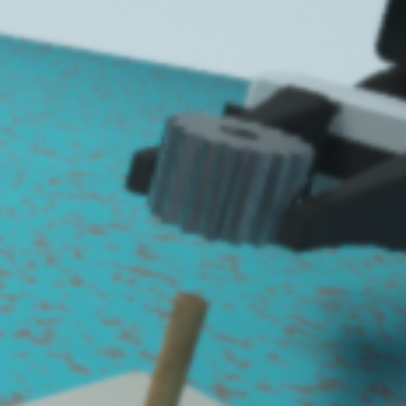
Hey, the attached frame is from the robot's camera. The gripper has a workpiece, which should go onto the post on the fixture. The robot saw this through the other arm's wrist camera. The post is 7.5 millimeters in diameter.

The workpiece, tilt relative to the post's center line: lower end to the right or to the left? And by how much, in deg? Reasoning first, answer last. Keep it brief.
Lower end at x=215, y=221
10 mm back along its center line: x=228, y=175
If it were straight, that would be at x=229, y=175
The difference has a component of 1.0 px to the left
At about 4.95 px/mm, that's 1.0 / 4.95 = 0.2 mm
Its back end leans asin(0.2 / 10) = 1° that way, so its lower end points to the right
=> 1° right
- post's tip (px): x=193, y=297
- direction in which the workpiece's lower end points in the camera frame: [-0.18, 0.90, 0.40]
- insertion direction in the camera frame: [-0.21, 0.91, 0.36]
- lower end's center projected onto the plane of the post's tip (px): x=192, y=297
